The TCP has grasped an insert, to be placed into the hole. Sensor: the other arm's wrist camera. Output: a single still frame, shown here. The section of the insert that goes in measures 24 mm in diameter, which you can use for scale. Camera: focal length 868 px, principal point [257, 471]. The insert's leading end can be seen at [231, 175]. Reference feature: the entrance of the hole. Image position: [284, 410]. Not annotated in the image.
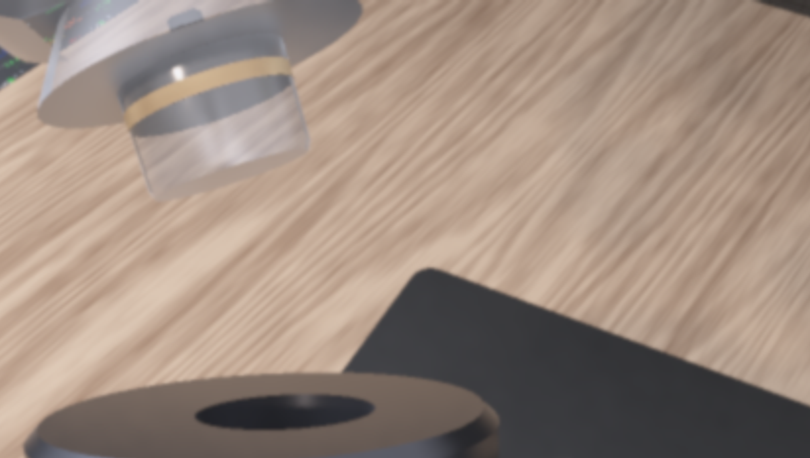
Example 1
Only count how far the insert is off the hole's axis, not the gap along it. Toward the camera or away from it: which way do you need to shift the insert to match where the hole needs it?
Toward
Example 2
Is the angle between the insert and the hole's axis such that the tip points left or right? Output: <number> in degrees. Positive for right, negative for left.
14.1
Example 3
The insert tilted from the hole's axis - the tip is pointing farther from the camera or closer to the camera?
closer
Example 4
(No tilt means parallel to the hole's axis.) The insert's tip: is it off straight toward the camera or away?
Toward, by 1.9°.
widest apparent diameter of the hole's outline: 181 px
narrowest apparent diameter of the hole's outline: 35 px
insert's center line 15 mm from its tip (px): [198, 66]
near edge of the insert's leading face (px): [228, 167]
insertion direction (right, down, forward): [0.06, 0.96, 0.26]
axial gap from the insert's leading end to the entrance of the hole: 32.1 mm
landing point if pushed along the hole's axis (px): [245, 399]
